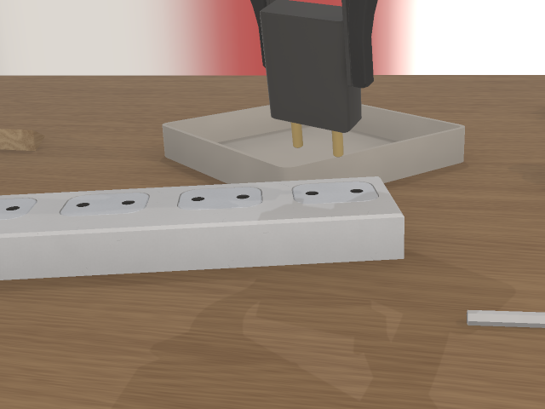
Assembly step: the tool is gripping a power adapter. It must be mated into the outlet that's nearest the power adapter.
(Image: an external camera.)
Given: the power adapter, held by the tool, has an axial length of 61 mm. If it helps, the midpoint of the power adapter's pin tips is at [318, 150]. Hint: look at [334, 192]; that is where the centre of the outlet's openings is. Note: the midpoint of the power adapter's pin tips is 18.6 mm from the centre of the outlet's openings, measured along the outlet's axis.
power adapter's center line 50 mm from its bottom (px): [310, 36]
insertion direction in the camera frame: [0.04, 0.95, 0.32]
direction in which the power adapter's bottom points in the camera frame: [0.09, 0.82, 0.57]
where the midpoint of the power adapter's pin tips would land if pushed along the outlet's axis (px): [318, 192]

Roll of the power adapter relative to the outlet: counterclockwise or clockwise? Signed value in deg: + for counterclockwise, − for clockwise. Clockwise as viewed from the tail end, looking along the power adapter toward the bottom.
-34

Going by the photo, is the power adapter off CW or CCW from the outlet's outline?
It's off 34° CW.

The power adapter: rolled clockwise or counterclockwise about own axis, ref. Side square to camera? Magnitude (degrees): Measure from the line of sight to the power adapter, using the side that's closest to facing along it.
clockwise, 30°

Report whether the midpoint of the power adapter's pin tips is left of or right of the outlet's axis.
left

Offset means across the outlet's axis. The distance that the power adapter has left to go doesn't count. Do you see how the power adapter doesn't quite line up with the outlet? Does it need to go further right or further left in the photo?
It needs to go further right.

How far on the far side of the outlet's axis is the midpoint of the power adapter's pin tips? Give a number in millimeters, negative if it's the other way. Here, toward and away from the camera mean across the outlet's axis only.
-0.8

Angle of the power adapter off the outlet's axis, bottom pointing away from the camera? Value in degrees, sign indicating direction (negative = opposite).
+16

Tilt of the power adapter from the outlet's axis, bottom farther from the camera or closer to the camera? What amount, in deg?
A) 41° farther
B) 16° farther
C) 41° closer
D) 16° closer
B

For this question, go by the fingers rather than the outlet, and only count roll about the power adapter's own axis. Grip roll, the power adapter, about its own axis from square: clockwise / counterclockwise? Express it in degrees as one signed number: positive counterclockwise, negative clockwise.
+17

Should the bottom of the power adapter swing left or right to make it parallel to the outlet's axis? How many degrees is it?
left, 2°

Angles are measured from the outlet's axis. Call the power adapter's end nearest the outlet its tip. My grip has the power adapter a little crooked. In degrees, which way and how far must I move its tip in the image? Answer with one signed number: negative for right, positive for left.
2°
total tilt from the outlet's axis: 17°
